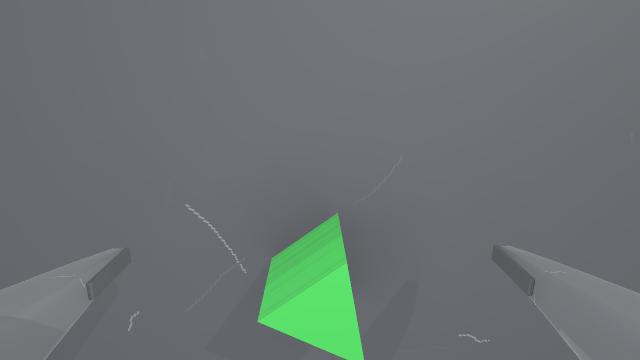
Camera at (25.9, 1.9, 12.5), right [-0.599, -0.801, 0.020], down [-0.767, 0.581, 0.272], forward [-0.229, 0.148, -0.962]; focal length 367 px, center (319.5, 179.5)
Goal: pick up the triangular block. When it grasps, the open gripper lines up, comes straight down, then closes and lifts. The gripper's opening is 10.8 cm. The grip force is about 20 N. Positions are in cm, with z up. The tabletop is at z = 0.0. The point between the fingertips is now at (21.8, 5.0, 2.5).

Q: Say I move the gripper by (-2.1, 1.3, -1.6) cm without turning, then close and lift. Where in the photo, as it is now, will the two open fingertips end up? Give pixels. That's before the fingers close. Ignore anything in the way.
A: (167, 296) and (467, 293)

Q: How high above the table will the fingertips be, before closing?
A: 0.9 cm

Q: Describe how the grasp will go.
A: It's held firmly, and lifts cleanly.
